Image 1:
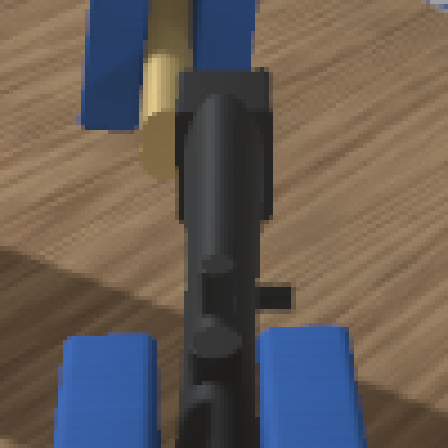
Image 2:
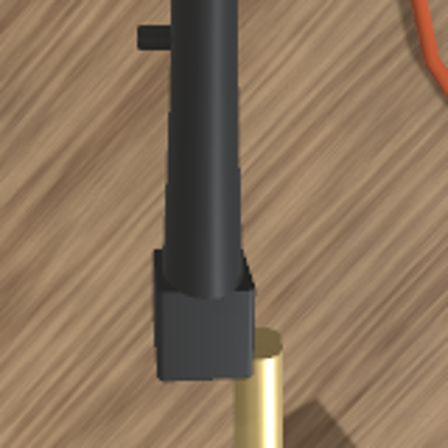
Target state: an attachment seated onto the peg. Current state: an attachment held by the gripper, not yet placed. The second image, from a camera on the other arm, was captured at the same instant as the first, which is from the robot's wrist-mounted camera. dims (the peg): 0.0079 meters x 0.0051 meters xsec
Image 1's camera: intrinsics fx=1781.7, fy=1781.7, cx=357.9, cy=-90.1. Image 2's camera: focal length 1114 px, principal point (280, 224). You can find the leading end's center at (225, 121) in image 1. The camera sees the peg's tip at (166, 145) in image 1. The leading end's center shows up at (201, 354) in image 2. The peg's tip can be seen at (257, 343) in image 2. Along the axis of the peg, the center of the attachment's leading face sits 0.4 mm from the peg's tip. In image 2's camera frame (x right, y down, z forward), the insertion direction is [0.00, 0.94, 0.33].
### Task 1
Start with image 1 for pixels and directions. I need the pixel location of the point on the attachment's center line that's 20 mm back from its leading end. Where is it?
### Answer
(223, 225)
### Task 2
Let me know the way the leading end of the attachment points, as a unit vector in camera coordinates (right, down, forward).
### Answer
[-0.06, -0.35, 0.93]
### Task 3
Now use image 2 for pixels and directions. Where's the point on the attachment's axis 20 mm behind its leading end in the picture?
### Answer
(203, 162)
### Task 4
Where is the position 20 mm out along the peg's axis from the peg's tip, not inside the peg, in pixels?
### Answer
(255, 156)
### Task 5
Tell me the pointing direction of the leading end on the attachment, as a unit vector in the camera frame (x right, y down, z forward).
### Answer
[-0.03, 0.95, 0.32]
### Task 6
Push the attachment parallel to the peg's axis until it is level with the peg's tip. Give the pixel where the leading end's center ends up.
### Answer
(201, 357)
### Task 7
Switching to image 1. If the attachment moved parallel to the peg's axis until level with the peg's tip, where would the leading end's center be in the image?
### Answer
(225, 120)
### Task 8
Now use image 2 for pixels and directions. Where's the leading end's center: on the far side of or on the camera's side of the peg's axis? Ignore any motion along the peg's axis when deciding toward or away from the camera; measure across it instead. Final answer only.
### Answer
camera's side
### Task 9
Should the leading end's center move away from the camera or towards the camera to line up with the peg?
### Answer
away
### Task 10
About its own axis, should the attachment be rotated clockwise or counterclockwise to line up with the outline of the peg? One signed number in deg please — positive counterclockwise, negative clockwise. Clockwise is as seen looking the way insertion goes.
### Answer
-6.9
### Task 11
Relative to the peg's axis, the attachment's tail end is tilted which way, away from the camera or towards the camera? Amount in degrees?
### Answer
0.8° away
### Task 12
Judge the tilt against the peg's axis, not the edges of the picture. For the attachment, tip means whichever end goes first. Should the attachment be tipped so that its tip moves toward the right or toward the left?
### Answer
Its tip should move toward the right.
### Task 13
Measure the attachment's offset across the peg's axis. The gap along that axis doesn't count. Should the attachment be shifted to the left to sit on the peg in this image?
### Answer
No
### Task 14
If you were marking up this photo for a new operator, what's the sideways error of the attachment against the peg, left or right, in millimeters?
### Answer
Left, 5.7 mm
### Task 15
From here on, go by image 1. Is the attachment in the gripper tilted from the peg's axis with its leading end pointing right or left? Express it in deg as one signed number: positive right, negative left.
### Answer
2.0
